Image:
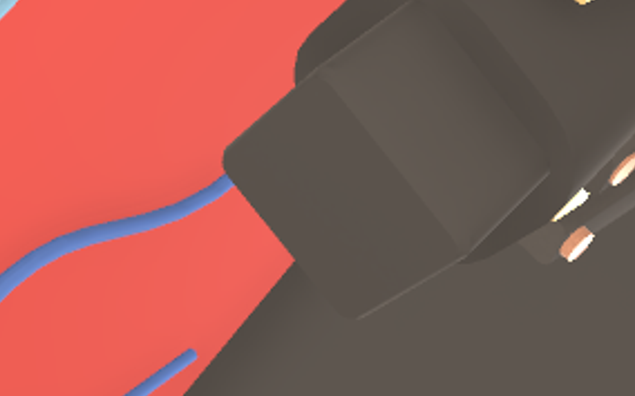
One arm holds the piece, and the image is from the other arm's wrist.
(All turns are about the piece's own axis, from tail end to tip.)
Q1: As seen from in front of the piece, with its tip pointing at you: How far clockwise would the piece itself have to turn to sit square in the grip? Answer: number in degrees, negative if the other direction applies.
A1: -22
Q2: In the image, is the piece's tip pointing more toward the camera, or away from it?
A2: toward
